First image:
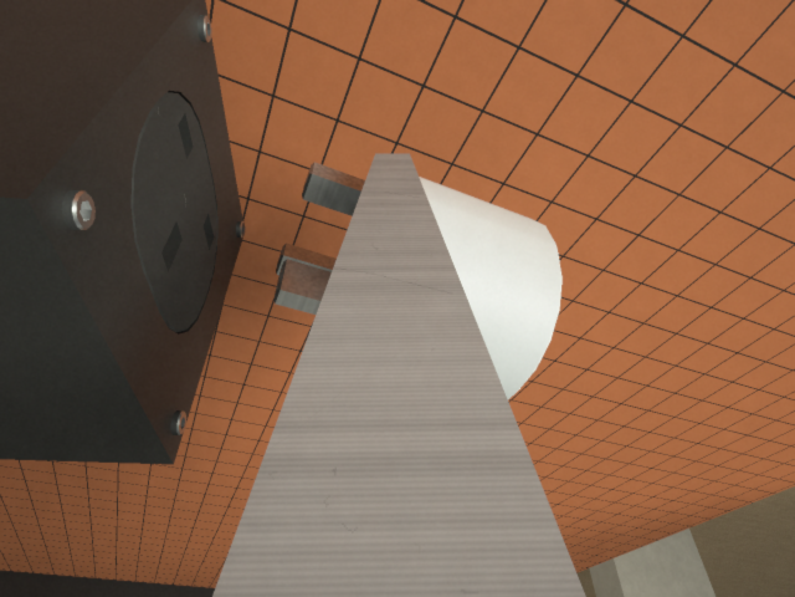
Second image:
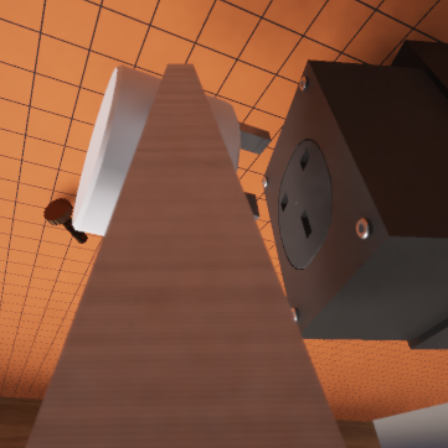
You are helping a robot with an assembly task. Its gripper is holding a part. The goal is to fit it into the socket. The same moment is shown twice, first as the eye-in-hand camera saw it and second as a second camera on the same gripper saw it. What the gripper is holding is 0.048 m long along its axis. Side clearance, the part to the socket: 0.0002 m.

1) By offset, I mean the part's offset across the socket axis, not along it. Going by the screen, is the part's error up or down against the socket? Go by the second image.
The error is up on the screen.

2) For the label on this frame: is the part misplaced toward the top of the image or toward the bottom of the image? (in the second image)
Top

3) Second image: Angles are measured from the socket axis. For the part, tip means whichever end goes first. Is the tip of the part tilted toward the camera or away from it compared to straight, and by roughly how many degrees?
Away from the camera, 14°

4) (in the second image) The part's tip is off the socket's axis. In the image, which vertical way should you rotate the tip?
Up

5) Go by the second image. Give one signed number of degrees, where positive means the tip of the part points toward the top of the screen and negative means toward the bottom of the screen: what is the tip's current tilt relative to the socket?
-11

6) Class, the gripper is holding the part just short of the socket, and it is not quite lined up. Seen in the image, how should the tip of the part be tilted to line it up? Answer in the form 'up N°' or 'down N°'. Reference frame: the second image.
up 11°

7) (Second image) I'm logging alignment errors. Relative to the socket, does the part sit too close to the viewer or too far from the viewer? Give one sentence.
It sits too close to the viewer.

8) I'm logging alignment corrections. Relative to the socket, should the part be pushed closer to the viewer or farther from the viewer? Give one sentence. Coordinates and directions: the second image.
It should be pushed farther from the viewer.
